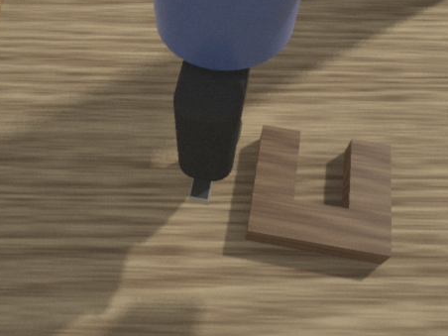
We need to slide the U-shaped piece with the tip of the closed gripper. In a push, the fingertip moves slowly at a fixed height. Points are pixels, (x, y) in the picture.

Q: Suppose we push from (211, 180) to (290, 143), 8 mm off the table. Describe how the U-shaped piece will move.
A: It slides, and turns clockwise by about 30° (seen from above).
